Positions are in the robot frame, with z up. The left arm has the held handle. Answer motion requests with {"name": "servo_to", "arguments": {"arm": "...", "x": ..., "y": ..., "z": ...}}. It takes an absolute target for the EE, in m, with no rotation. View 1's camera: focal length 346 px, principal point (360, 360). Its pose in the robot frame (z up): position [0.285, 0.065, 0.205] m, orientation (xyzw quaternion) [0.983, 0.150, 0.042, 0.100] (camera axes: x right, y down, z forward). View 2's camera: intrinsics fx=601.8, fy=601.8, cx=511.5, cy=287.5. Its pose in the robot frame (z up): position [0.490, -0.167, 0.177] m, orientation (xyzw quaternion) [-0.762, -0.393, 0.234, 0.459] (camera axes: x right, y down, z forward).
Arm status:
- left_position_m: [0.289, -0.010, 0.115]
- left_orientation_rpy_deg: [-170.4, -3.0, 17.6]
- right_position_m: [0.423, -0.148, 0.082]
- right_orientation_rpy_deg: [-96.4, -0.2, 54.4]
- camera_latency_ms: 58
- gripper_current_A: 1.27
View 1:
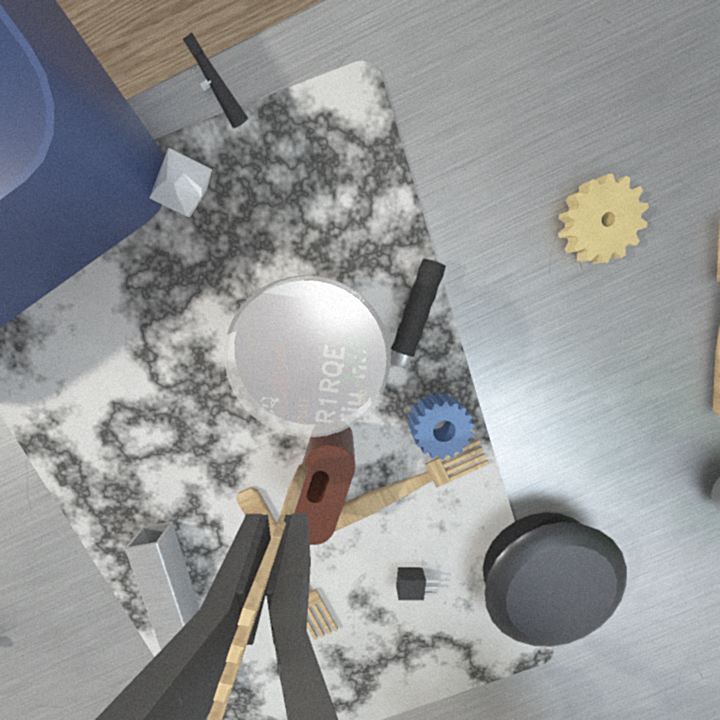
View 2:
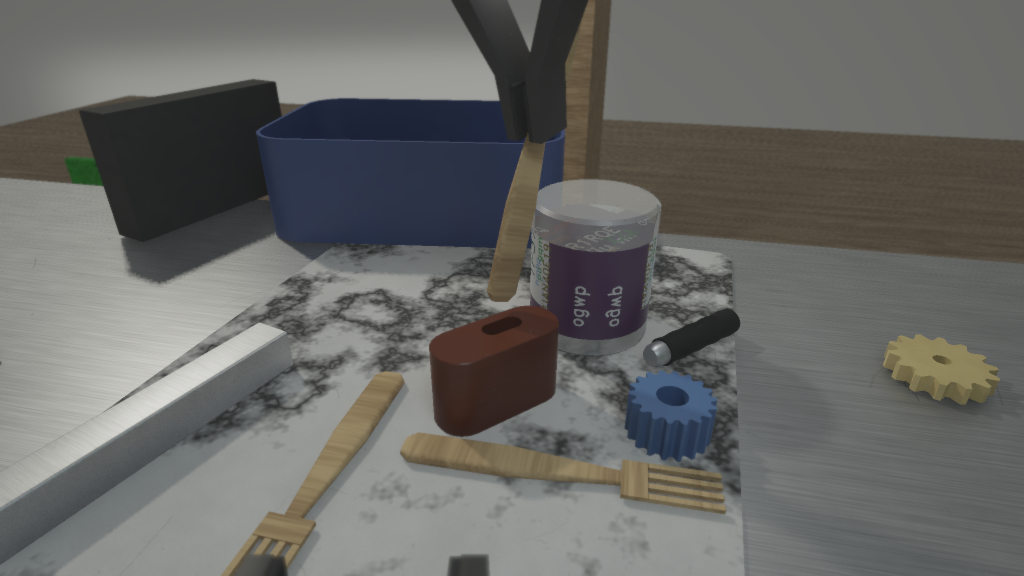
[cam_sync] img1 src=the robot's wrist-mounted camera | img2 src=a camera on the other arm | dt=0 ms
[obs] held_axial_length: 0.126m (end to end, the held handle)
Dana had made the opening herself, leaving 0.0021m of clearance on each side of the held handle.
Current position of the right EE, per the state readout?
[0.423, -0.148, 0.082]
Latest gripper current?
1.27 A
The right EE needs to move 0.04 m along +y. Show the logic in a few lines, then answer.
Now at [0.423, -0.148, 0.082]
Move by [0.000, 0.040, 0.000]
x: 0.423 + 0.000 = 0.423
y: -0.148 + 0.040 = -0.108
z: 0.082 + 0.000 = 0.082
Final answer: {"name": "servo_to", "arguments": {"arm": "right", "x": 0.423, "y": -0.108, "z": 0.082}}
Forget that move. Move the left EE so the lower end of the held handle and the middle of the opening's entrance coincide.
{"name": "servo_to", "arguments": {"arm": "left", "x": 0.300, "y": -0.016, "z": 0.110}}
